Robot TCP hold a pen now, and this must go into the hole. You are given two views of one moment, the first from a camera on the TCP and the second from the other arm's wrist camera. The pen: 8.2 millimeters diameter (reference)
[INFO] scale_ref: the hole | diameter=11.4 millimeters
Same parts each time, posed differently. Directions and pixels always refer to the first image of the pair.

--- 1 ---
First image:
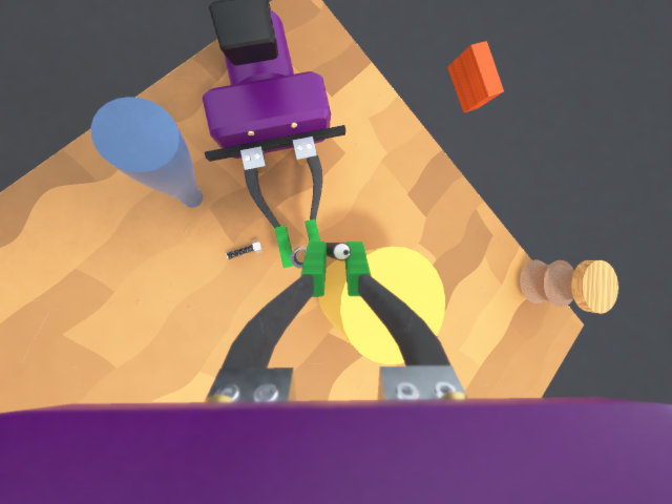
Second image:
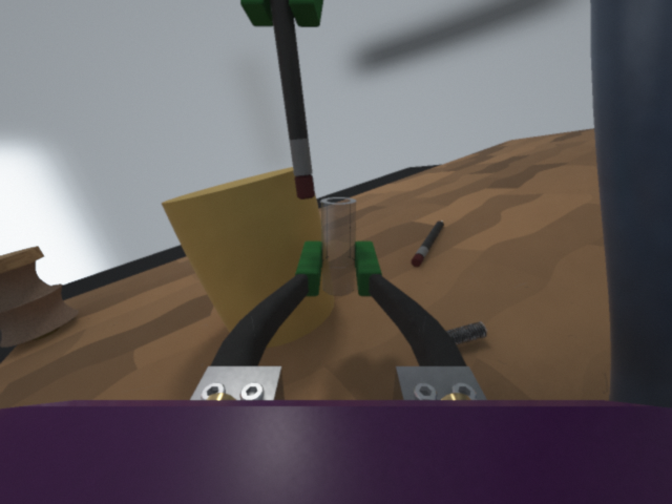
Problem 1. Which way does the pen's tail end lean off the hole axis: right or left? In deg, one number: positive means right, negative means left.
6
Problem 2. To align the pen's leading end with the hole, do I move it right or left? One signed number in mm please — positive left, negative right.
13.2
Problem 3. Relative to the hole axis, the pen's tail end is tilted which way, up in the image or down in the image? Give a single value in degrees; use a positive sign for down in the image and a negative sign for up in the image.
0
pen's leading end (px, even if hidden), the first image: (318, 247)

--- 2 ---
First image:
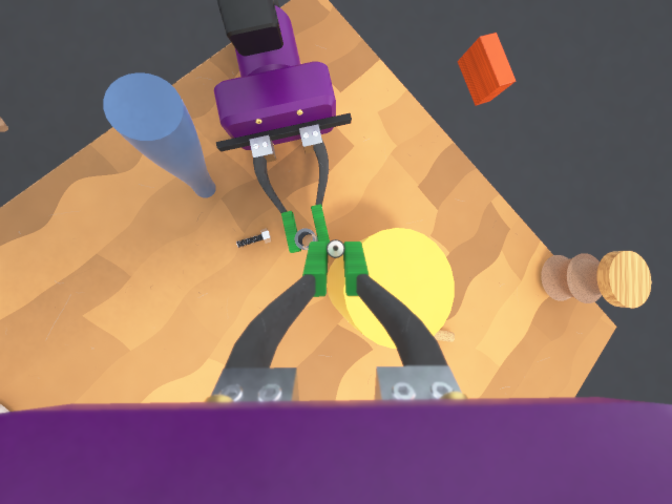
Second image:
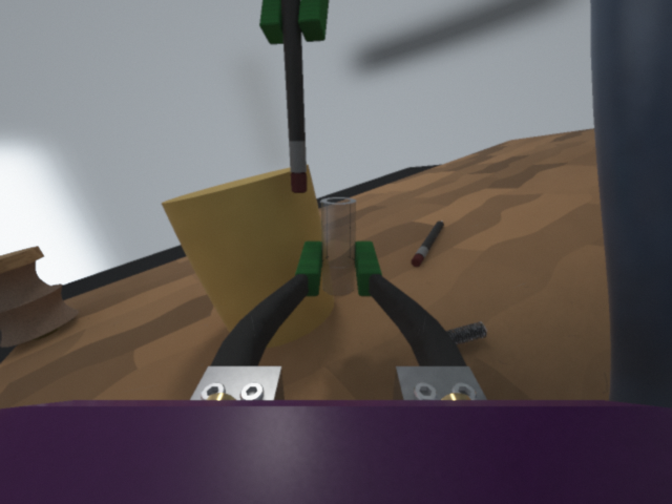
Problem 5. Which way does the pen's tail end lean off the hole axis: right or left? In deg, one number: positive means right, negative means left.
0
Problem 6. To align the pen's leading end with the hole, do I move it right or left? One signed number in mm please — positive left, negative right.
23.1
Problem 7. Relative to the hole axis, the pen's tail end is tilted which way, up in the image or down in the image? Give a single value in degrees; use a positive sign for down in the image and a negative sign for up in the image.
0
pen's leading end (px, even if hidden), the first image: (335, 253)

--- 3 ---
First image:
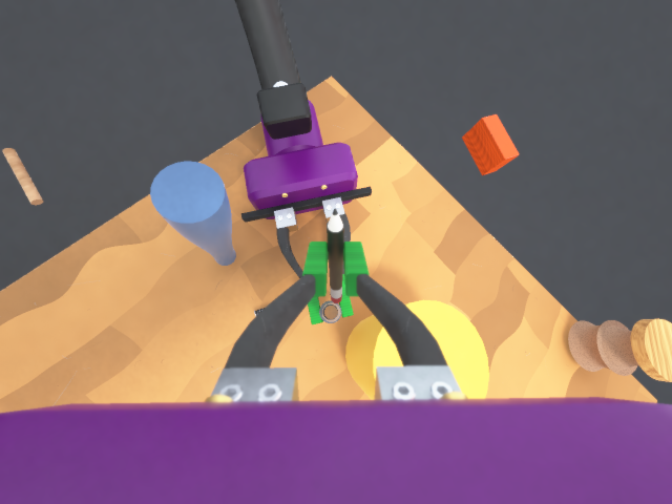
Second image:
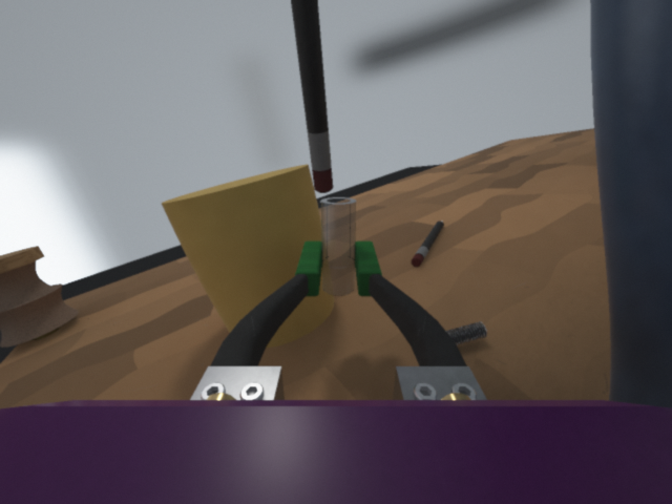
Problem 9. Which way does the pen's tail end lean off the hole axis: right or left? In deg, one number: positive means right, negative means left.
0
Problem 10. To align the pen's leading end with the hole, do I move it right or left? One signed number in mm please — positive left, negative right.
4.3
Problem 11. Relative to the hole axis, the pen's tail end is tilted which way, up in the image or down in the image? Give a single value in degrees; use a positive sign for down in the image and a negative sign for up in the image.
-18
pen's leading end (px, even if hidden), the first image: (336, 298)
